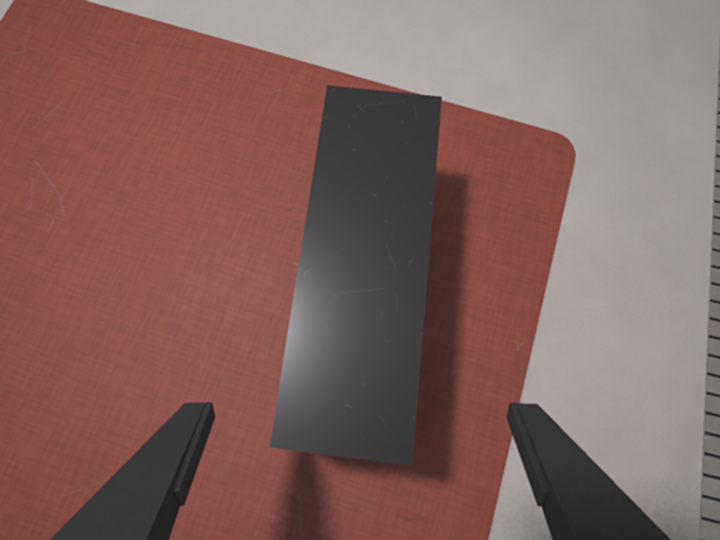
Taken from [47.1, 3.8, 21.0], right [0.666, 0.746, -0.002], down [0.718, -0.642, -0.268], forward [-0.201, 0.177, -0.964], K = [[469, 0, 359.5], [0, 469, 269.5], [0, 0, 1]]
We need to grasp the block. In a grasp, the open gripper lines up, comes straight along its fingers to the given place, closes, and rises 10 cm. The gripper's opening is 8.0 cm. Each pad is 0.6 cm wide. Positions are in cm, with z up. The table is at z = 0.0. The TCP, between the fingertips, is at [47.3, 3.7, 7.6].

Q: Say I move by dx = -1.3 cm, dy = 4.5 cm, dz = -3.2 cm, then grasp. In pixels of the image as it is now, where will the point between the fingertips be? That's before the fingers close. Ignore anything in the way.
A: [430, 294]

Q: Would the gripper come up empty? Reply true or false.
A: true

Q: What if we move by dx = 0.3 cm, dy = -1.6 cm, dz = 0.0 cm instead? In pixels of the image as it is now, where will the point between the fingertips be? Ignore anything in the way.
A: [321, 459]

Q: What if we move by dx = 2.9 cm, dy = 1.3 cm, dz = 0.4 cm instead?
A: [474, 462]
